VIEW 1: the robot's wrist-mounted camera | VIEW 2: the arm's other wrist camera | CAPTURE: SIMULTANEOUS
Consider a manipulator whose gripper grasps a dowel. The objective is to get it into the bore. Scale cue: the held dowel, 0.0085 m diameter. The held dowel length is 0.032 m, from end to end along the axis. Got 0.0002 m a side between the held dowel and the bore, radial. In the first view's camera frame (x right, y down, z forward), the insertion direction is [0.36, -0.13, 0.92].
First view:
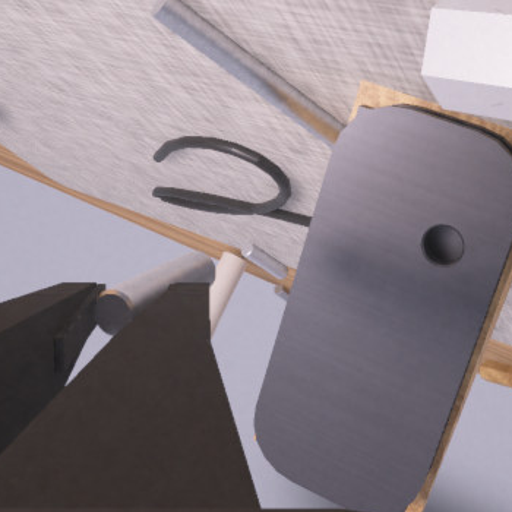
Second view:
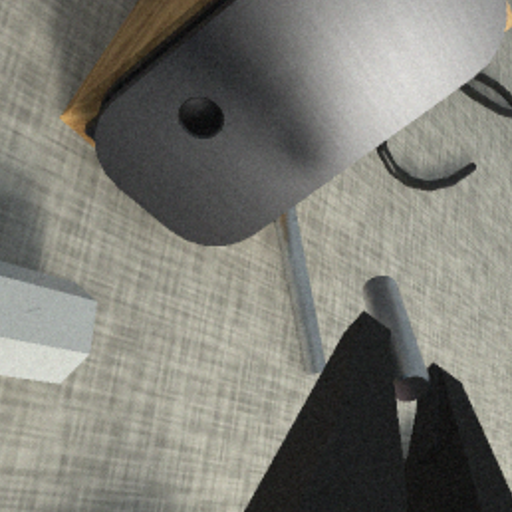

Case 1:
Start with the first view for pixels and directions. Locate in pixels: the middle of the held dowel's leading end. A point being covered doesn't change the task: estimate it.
(198, 270)
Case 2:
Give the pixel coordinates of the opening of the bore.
(442, 245)
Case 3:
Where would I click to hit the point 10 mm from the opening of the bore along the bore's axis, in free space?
(433, 255)
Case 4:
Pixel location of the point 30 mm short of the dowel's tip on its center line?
(119, 311)
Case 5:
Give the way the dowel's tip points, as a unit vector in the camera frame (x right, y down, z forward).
[0.35, -0.13, 0.93]
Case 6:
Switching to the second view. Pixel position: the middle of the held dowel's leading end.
(379, 288)
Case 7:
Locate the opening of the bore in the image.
(201, 118)
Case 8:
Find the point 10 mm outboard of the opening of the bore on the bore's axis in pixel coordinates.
(202, 139)
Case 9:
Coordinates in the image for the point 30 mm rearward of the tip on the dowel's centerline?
(408, 382)
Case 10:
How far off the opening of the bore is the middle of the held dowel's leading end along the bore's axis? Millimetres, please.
36.1 mm
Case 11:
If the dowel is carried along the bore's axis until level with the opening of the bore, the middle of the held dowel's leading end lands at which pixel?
(351, 204)
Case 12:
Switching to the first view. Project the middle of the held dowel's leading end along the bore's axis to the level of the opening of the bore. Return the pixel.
(268, 235)
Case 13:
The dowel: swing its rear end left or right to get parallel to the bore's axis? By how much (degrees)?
left, 1.1 degrees
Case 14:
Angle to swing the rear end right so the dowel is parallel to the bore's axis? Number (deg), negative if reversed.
-1.1
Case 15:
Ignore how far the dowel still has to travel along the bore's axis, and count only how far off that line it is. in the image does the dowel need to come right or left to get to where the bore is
right
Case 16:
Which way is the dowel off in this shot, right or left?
It's off to the left.
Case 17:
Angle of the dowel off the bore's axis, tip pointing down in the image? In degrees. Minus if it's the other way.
0.2
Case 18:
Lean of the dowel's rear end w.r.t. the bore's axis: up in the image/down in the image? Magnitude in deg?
up, 0.2 degrees
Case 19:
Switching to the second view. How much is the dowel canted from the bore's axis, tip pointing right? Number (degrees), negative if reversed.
1.0
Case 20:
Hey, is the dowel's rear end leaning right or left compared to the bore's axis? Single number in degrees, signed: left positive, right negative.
1.0
